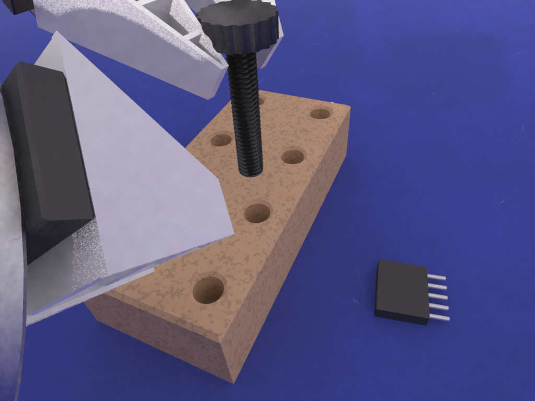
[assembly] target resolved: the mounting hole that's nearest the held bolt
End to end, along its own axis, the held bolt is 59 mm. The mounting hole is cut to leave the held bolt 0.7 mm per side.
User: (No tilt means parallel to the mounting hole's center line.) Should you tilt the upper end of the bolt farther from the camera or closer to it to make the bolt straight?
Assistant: closer
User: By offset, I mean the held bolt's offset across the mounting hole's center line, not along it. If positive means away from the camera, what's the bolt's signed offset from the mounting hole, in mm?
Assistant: +2.3 mm
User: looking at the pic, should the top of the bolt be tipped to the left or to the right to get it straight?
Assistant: left
